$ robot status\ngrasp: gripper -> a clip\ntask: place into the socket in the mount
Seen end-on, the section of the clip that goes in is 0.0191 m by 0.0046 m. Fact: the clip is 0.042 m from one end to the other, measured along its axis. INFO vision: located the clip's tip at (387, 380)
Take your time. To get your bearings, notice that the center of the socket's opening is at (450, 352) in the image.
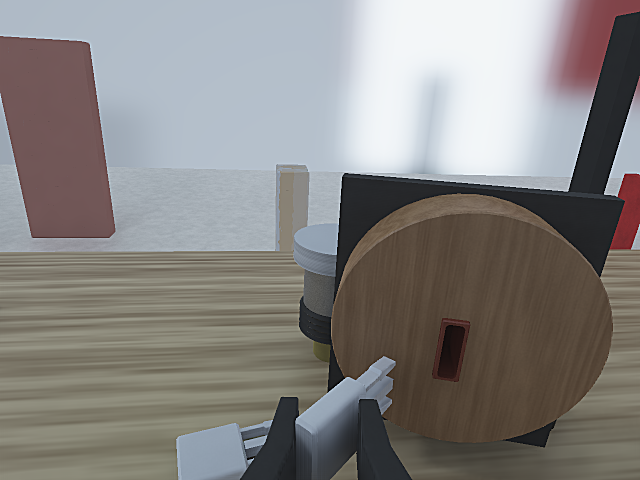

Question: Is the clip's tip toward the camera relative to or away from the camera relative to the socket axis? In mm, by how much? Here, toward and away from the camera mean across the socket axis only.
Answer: Away, 8.1 mm

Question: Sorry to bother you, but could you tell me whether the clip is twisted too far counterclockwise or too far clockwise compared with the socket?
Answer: Counterclockwise

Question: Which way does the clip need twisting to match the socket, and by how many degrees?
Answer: Clockwise, 2°

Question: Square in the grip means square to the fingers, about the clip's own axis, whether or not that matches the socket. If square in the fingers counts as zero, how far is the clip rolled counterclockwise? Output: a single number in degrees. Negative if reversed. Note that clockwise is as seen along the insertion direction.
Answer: -1

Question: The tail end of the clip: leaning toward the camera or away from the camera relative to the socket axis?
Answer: Toward

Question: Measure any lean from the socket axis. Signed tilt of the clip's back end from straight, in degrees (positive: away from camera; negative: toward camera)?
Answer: -6°
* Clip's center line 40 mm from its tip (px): (309, 454)
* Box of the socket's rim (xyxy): [437, 325, 465, 378]
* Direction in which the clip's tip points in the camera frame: [0.64, -0.24, 0.73]
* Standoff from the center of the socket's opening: 3.8 mm
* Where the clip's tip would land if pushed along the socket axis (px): (387, 373)
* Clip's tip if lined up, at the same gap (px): (452, 359)
